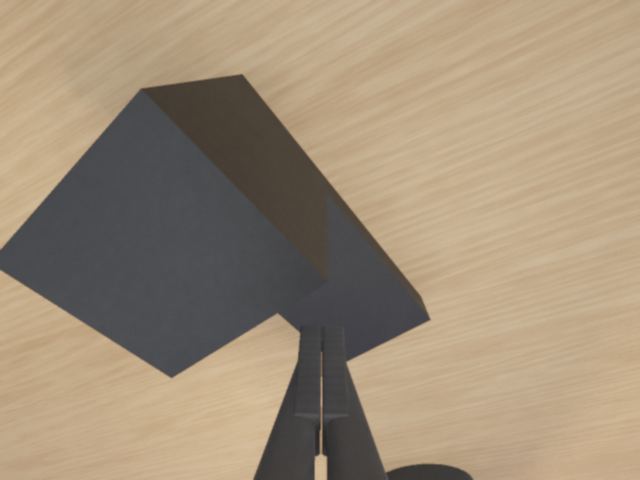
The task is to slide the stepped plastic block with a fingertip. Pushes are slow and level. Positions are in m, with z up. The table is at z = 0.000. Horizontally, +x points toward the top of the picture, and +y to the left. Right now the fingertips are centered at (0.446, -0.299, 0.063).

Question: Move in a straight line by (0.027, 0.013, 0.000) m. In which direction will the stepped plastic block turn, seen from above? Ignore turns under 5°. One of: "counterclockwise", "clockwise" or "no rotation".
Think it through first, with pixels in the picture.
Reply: The push goes from (321, 345) to (269, 265).
In the picture, it goes mostly up.
The center of mass is at (256, 235). Projected to the push's height, it's at (230, 302).
The push's line passes right of the center of mass.
Pushing up, right of the center of mass, turns it counterclockwise.
Answer: counterclockwise

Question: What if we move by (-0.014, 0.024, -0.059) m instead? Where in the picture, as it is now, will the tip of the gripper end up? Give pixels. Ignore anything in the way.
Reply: (272, 266)

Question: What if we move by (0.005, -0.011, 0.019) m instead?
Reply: (368, 395)
